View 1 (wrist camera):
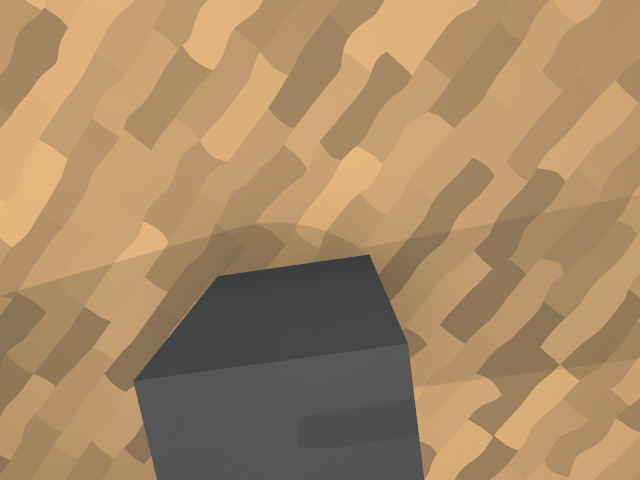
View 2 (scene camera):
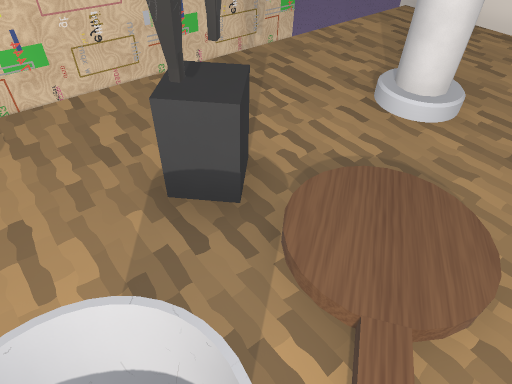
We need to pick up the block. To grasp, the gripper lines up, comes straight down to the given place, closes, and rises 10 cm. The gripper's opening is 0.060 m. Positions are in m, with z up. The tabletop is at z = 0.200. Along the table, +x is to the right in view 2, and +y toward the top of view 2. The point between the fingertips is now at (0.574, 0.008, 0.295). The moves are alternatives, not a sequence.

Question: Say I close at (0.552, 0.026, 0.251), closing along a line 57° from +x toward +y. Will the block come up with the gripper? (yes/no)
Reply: no

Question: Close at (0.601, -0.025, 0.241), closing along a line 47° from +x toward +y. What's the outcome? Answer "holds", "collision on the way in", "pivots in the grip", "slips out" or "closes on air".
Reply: slips out

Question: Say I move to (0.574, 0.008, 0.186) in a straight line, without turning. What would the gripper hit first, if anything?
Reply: The block

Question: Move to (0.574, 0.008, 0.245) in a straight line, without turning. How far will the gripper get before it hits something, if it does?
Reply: About 0.013 m
